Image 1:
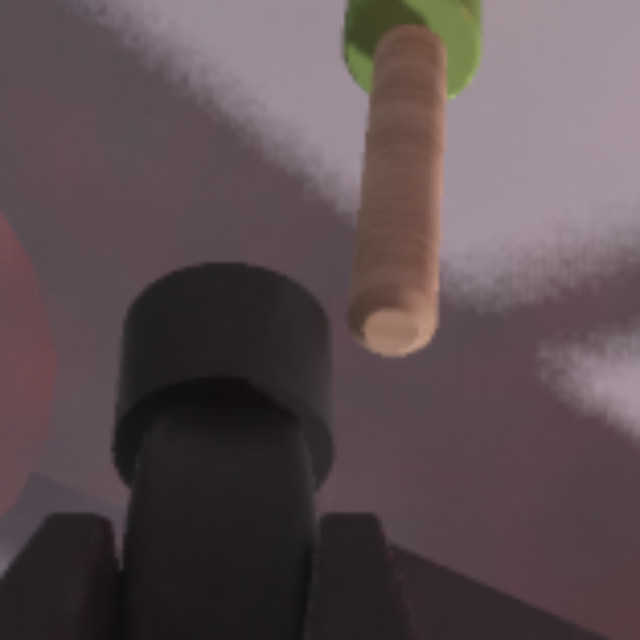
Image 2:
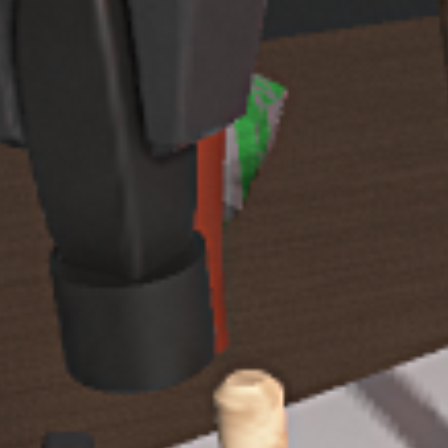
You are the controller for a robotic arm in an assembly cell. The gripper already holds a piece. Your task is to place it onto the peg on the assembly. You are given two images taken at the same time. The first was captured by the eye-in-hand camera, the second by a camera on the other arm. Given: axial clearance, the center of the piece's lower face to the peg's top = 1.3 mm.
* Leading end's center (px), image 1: (228, 336)
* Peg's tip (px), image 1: (391, 331)
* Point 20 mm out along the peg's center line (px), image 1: (379, 486)
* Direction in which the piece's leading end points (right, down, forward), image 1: [-0.07, -0.71, 0.70]
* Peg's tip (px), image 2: (246, 378)
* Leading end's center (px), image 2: (140, 355)
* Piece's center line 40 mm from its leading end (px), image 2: (96, 24)
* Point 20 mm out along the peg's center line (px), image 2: (228, 208)
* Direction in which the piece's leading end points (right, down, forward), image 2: [0.09, 0.87, 0.48]
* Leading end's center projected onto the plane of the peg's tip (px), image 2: (142, 365)
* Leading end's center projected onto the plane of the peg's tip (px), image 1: (229, 327)
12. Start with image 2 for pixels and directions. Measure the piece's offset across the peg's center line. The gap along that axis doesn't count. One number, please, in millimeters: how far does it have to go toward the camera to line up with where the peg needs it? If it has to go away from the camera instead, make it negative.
+8 mm
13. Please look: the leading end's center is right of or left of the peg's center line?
Left
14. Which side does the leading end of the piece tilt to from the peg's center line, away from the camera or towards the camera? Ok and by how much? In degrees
Away, 8 deg
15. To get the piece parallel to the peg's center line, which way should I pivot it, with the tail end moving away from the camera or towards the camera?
Away
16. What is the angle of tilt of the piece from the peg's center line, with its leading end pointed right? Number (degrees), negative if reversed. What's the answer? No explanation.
0
